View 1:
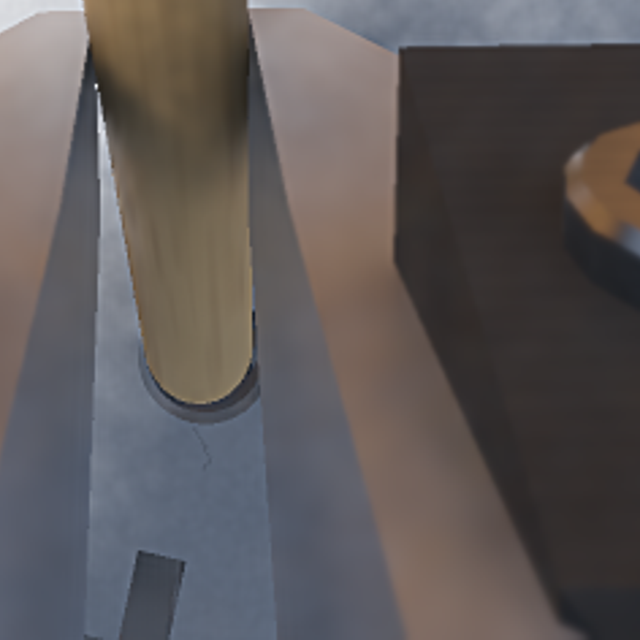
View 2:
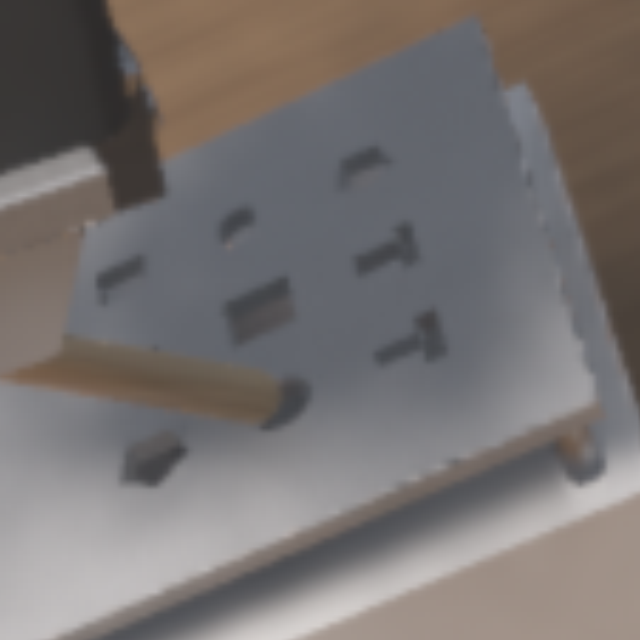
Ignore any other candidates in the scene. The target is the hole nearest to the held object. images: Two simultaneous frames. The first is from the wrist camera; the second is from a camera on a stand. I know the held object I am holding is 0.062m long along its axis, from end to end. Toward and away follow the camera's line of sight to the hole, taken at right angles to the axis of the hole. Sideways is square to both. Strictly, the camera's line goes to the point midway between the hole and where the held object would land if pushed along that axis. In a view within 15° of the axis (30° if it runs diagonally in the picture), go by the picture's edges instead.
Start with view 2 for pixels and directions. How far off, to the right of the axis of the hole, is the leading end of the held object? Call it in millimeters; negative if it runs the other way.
-0.1

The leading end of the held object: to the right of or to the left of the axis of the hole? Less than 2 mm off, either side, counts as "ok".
ok

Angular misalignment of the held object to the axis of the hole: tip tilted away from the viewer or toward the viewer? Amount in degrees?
Away, 2 degrees

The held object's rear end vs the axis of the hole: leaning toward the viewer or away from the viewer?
Toward

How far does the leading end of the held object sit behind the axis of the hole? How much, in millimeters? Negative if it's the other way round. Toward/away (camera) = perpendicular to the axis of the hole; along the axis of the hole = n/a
-0.3

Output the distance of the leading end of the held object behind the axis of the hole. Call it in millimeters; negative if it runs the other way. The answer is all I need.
-0.3

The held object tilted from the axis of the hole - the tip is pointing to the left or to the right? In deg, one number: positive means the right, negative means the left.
40

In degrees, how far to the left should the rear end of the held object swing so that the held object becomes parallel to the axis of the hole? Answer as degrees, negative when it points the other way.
-40
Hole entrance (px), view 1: (205, 356)
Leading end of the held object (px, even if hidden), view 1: (200, 360)
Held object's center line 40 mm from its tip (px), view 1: (172, 69)
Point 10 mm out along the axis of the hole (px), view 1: (206, 431)
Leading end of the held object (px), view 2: (275, 400)
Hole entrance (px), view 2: (279, 403)
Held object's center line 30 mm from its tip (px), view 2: (58, 362)
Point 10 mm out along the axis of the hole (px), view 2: (245, 347)
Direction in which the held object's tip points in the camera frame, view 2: [0.86, 0.08, 0.50]
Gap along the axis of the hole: 0.9 mm
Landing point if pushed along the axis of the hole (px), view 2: (278, 405)
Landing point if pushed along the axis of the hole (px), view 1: (200, 354)
